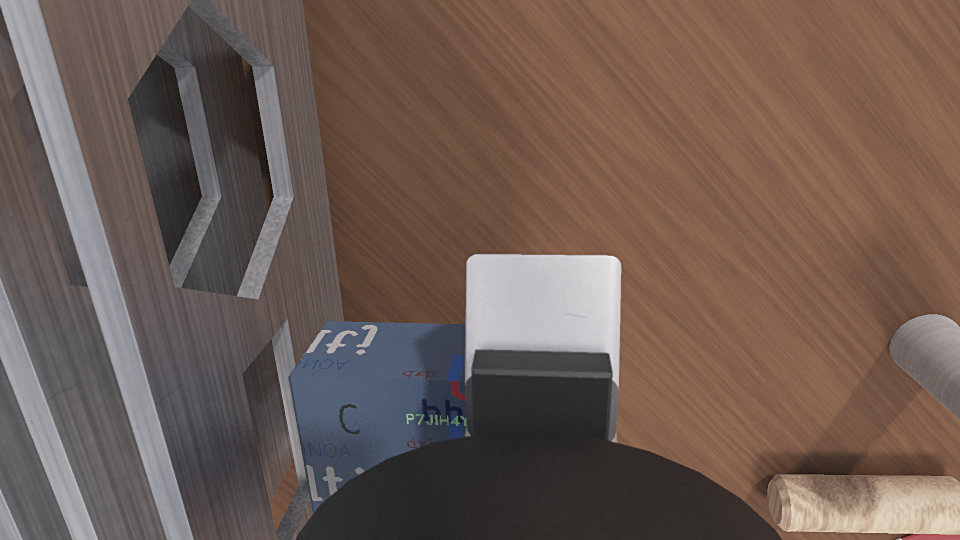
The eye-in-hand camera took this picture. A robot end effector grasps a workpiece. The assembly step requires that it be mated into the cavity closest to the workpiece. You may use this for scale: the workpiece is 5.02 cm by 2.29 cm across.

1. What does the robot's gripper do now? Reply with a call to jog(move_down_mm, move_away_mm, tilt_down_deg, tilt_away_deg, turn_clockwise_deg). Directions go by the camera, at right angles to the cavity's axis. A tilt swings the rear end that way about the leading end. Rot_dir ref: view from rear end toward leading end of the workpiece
jog(0.1, 0.3, 0, 0, 0)

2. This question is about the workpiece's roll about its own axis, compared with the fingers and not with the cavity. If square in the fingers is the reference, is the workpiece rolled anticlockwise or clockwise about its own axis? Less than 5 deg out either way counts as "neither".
neither
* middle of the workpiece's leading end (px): (321, 440)
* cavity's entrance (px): (284, 439)
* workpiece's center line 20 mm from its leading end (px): (406, 443)
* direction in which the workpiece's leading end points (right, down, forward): [-1.00, -0.01, 0.10]
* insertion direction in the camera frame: [-1.00, -0.02, 0.09]
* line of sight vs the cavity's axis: 68 deg
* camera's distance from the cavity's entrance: 15.5 cm
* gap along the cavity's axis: 0.0090 m
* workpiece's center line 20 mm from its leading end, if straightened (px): (406, 443)
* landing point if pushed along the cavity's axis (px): (284, 438)
